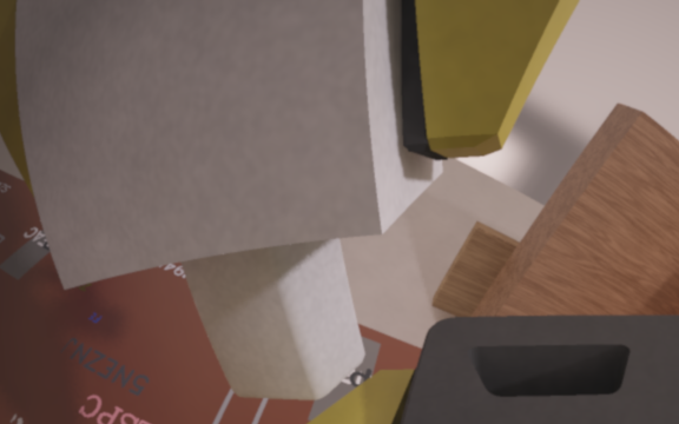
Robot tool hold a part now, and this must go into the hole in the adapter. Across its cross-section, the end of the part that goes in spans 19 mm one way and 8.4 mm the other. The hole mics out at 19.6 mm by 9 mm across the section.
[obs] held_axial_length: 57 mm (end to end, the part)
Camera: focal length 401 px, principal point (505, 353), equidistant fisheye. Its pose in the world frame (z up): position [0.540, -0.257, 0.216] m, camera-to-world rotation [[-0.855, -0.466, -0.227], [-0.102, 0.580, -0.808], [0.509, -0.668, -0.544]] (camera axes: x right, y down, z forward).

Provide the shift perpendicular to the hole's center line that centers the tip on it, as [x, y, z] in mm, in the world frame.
[-26.4, -4.5, 16.8]
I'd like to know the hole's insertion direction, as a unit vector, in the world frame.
[-0.53, -0.02, -0.85]
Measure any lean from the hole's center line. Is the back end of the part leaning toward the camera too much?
No
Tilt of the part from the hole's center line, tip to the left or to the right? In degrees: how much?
1.2 deg left
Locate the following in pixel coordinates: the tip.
(288, 377)
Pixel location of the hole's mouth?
(552, 368)
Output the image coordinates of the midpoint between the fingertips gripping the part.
(225, 191)
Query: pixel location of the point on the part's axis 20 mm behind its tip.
(238, 218)
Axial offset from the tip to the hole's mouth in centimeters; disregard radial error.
0.0 cm
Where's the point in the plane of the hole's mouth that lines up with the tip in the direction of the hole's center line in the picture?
(289, 379)
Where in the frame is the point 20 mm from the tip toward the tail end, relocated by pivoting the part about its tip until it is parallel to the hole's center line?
(233, 221)
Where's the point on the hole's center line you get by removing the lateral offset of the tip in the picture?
(552, 366)
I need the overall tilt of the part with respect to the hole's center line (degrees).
2.2
